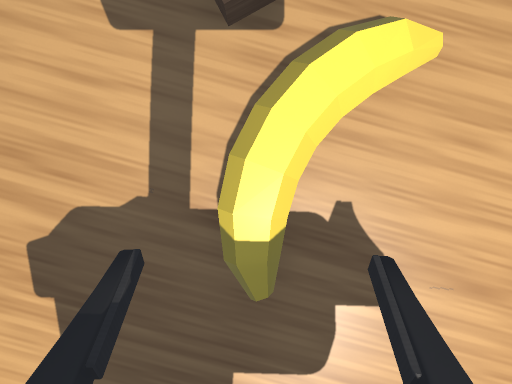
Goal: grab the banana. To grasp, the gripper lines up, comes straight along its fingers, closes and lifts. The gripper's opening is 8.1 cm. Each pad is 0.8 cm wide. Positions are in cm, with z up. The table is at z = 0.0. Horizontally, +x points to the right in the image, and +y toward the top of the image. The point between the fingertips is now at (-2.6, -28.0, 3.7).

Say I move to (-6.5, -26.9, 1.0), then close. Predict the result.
A finger hits the banana on the way in.
